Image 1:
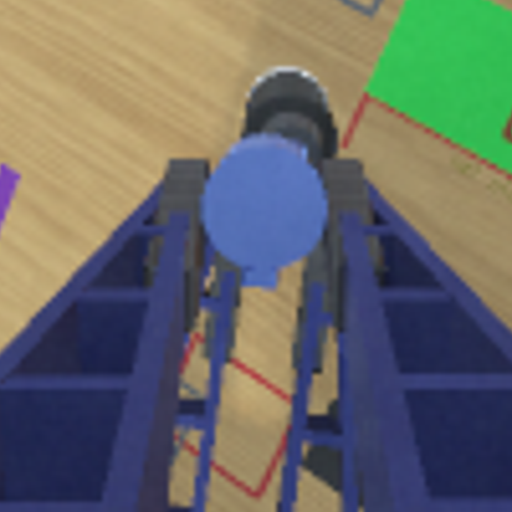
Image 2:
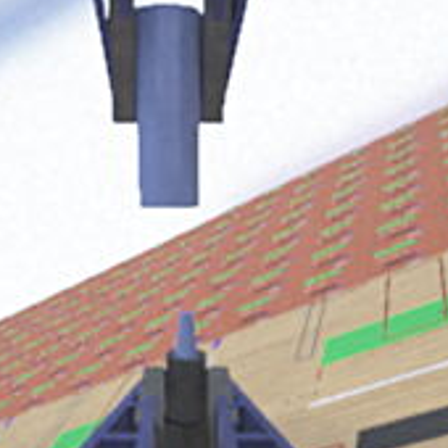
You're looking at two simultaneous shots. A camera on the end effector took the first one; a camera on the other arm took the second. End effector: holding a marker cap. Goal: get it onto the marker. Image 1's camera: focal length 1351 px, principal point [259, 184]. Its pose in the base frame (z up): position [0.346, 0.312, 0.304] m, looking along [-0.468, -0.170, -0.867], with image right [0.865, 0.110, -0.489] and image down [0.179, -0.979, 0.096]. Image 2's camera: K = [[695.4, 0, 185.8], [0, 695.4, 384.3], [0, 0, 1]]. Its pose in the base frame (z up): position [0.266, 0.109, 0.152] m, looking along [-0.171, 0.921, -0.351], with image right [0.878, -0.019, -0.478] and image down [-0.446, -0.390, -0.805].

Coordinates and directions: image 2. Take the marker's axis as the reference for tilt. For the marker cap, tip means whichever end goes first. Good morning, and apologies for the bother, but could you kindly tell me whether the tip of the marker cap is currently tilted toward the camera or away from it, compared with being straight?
Toward
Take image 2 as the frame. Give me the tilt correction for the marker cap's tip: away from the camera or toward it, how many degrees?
Away from the camera, 6°
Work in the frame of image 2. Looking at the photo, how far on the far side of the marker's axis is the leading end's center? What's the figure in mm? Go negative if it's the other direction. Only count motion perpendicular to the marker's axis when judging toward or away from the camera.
1
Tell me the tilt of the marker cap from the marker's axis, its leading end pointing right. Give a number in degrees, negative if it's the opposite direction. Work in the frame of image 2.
0
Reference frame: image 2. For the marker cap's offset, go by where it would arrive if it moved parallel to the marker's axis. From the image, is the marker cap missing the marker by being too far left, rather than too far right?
Yes
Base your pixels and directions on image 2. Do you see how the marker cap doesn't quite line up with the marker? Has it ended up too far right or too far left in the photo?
It's ended up too far left.
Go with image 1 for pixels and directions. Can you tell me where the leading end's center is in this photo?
[265, 183]
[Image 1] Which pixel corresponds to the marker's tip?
[291, 165]
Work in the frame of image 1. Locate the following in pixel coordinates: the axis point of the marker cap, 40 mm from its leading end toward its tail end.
[264, 206]
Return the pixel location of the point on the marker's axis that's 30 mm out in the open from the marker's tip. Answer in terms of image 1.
[293, 197]
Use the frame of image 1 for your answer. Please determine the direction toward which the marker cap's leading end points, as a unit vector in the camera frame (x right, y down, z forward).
[0.01, -0.07, 1.00]
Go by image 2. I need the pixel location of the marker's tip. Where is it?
[186, 313]
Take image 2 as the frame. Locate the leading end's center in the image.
[168, 207]
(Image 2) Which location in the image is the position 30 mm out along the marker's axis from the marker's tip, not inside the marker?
[186, 190]
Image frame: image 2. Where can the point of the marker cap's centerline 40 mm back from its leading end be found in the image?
[166, 21]
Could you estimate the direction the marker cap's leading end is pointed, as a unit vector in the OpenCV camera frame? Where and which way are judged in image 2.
[0.00, 0.96, 0.29]
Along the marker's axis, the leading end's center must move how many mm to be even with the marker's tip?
26 mm
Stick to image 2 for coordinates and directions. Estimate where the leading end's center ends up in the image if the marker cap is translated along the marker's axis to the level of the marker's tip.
[169, 312]
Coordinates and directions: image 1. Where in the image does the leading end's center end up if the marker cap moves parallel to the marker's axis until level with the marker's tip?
[266, 158]
